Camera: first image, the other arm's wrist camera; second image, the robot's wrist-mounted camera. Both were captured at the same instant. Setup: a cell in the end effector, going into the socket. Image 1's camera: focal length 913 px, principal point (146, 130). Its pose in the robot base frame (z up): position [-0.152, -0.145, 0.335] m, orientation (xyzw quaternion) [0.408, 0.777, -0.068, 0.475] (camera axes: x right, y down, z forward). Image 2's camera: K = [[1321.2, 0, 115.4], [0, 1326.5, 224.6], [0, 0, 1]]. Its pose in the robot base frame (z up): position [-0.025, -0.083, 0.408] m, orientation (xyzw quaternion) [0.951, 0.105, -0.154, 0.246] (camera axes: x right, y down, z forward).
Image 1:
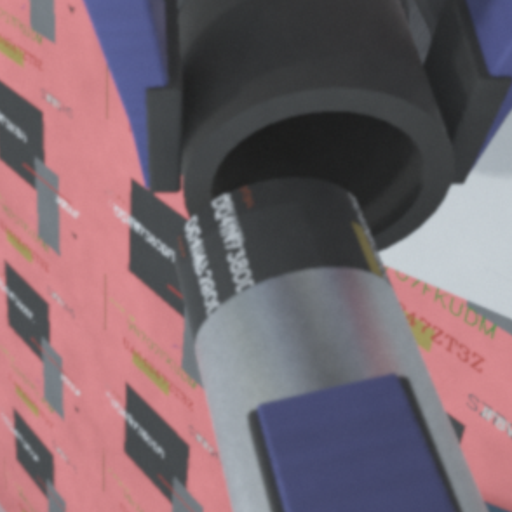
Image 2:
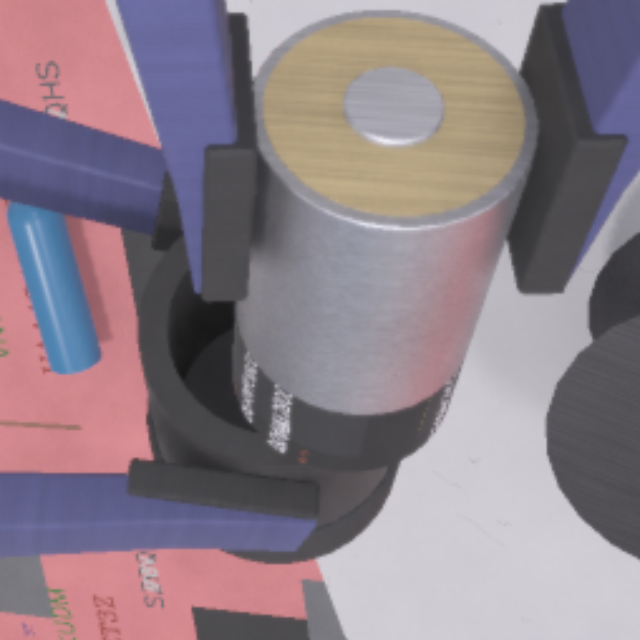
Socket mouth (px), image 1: (317, 187)
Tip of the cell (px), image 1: (267, 238)
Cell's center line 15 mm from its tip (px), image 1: (291, 312)
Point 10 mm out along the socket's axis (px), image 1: (326, 234)
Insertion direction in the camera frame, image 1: [-0.02, -0.70, 0.71]
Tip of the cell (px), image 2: (340, 373)
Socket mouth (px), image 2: (279, 327)
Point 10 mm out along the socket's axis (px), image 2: (280, 301)
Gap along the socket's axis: 3 mm
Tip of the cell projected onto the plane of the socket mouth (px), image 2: (339, 379)
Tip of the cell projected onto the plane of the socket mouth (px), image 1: (265, 226)

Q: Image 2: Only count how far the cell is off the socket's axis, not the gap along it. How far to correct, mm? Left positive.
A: 10 mm

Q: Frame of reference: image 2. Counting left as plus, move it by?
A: 10 mm

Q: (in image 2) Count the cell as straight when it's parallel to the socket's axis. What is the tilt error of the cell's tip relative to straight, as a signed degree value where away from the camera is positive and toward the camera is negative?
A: -9°

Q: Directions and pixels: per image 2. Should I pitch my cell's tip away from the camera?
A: Yes.

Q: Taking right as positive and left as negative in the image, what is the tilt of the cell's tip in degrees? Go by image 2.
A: -2°

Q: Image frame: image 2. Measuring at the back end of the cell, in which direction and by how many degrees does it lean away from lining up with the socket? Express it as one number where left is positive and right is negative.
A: -2°

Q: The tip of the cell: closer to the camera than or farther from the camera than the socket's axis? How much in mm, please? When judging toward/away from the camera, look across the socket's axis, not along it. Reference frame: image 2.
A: 8 mm closer

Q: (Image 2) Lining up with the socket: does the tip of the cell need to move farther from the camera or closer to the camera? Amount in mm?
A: 8 mm farther

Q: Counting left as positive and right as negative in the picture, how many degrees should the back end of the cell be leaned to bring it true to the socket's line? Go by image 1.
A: 8°

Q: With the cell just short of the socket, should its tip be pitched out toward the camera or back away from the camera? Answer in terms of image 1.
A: Back away from the camera

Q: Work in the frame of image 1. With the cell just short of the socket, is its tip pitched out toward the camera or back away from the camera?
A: Out toward the camera
